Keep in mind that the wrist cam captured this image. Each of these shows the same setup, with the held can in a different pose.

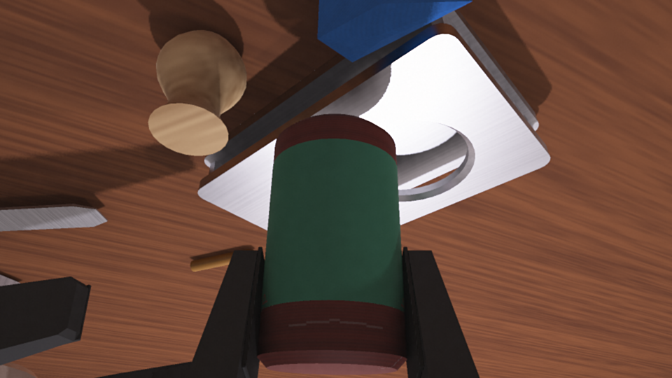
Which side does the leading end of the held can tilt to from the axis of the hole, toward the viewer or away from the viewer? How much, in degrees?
8 deg toward

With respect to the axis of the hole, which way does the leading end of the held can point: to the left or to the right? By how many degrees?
2 deg right

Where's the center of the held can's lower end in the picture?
(335, 144)

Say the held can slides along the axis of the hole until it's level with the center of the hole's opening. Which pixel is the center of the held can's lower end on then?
(335, 106)

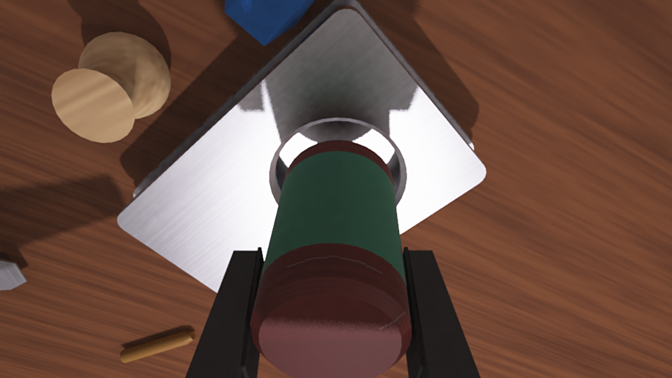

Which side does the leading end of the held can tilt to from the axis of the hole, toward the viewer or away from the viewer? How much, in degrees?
0 deg

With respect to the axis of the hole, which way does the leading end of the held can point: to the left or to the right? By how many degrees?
2 deg right

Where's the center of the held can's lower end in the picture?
(338, 184)

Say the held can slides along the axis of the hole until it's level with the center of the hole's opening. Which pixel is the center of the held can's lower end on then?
(338, 169)

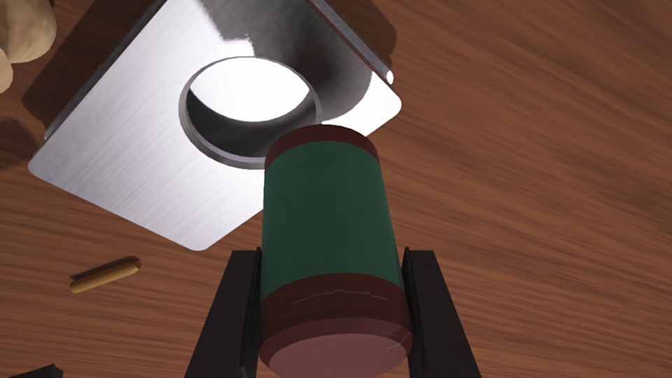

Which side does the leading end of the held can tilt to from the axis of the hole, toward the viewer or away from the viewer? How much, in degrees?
3 deg toward

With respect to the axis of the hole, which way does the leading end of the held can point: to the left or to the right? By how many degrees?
0 deg

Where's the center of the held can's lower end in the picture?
(321, 161)

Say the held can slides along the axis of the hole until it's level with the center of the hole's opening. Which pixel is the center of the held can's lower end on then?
(317, 117)

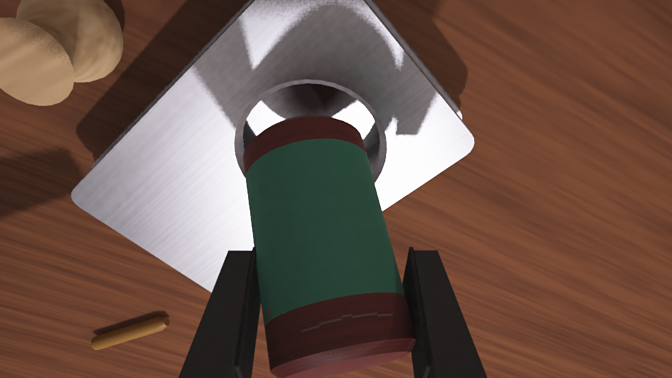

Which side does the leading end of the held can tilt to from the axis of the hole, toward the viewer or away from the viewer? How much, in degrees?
26 deg toward

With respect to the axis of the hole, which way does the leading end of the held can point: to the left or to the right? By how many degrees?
14 deg left

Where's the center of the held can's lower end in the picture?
(302, 146)

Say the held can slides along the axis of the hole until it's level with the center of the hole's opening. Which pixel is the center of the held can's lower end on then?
(303, 134)

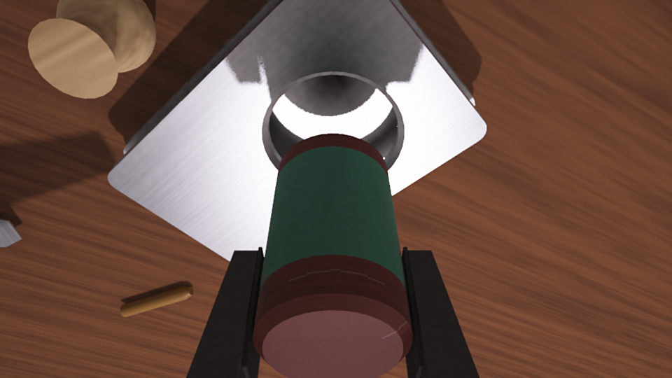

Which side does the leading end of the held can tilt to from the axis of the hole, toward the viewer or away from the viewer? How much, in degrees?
0 deg

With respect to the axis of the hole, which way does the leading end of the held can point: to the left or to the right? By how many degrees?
0 deg

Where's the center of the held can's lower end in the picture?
(332, 175)

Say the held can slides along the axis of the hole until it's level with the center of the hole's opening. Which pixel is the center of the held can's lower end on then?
(332, 150)

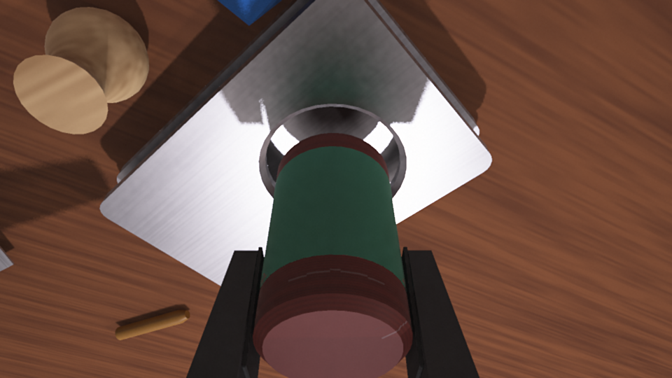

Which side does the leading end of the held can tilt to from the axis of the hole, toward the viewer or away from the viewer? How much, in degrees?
0 deg

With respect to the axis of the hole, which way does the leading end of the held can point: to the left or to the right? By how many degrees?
0 deg

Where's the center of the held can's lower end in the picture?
(332, 175)

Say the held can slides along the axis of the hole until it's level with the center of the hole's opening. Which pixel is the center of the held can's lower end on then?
(332, 169)
